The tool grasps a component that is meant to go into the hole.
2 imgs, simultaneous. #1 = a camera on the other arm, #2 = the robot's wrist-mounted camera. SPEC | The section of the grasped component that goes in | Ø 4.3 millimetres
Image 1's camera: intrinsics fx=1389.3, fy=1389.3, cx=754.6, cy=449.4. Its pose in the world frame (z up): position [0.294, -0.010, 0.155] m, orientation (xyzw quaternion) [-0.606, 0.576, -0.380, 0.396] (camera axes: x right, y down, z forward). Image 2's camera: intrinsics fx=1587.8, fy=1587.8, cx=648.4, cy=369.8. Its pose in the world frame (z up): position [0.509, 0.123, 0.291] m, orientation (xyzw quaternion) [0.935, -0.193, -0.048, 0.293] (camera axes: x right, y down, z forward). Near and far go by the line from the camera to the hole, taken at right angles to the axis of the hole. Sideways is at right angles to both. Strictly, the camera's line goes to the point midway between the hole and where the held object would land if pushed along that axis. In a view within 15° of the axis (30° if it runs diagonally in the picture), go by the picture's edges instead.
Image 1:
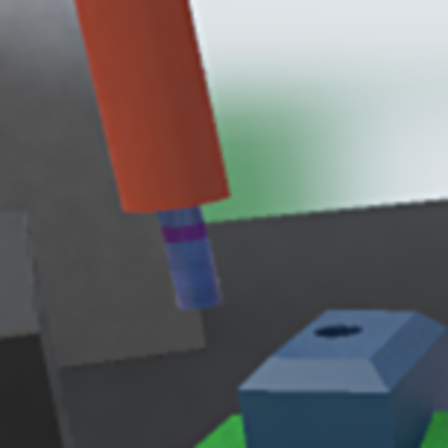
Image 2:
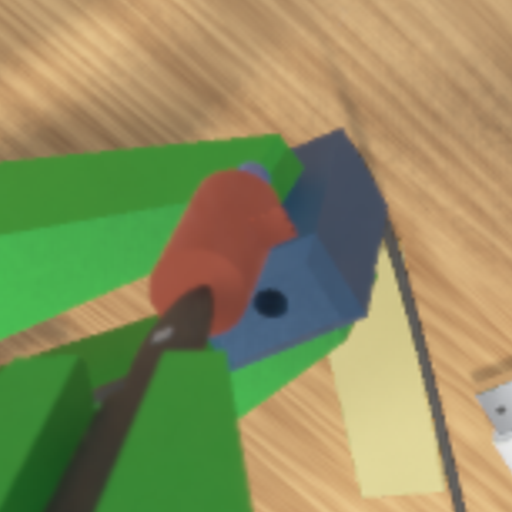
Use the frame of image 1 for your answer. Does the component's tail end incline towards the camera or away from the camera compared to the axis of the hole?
away
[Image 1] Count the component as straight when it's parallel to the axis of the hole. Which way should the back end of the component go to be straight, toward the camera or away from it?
Toward the camera, by 4°.
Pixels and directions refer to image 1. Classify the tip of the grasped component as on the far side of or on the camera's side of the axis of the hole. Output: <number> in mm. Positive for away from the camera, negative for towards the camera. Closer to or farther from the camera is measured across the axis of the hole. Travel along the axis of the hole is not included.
13.6
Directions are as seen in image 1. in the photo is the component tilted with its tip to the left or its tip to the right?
right
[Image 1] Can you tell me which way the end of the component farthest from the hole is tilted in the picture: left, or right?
Left
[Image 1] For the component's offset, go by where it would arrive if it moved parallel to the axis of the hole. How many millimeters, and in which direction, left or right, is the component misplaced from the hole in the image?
13.0 mm, left
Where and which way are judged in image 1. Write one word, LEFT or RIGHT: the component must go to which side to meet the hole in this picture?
RIGHT
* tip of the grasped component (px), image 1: (200, 304)
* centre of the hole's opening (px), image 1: (338, 330)
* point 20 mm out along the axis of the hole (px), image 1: (315, 127)
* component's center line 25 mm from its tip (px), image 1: (146, 59)
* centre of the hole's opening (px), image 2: (270, 304)
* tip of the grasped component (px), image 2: (252, 177)
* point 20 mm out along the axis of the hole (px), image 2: (247, 388)
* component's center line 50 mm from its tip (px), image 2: (165, 363)
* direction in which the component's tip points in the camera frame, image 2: [-0.05, -0.47, 0.88]
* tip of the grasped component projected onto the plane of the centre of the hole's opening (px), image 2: (253, 176)
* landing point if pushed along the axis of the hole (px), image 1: (201, 307)
